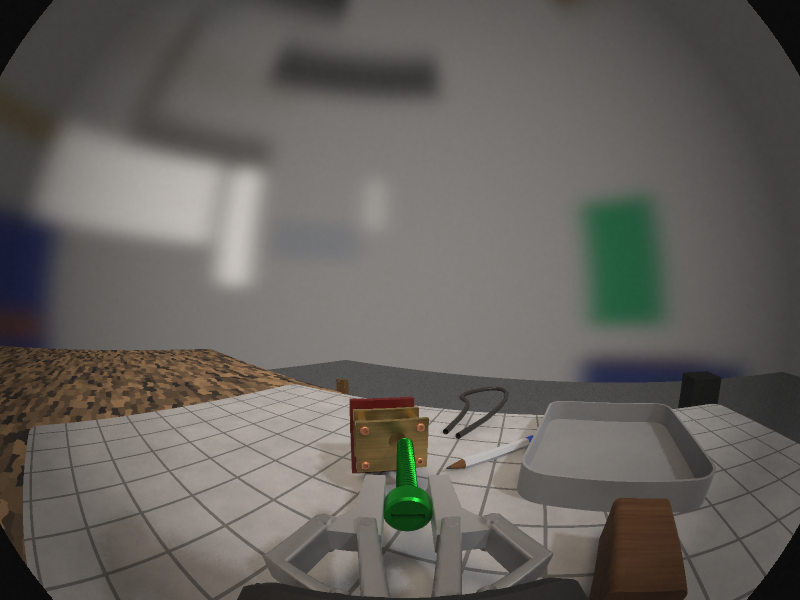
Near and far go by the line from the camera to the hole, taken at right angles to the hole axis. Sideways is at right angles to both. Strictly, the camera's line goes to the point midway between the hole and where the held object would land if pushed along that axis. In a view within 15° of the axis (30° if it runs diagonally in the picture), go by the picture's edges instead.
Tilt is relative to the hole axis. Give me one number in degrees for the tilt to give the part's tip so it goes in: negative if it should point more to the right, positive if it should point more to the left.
+11°

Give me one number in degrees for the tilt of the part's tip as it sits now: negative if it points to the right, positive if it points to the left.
-11°

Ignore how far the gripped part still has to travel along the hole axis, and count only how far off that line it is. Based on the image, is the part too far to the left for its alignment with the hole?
No
